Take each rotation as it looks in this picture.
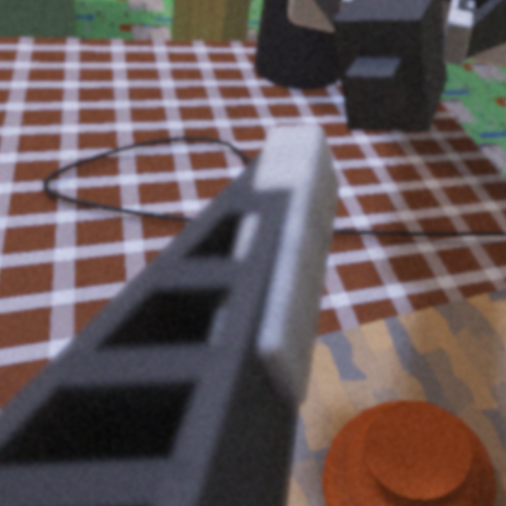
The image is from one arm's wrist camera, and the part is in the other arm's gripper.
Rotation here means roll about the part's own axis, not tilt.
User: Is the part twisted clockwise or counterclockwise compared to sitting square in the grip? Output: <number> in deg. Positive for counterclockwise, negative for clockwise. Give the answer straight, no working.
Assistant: 15

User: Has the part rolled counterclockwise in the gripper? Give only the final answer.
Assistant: yes
